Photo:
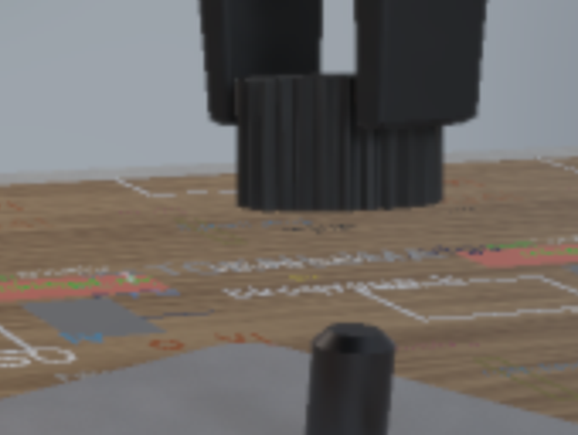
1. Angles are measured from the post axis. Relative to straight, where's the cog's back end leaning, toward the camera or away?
It's leaning away from the camera.
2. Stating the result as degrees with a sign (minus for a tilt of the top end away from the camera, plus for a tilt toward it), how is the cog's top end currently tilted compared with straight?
-7°
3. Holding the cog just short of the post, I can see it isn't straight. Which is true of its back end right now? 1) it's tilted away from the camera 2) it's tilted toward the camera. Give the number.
1
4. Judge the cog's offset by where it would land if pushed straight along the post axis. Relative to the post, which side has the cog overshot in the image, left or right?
Left
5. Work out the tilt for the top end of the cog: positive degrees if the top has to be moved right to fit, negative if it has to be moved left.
+5°
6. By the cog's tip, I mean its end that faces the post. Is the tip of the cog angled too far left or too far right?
Too far right
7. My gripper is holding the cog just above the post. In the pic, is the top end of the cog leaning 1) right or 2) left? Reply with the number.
2
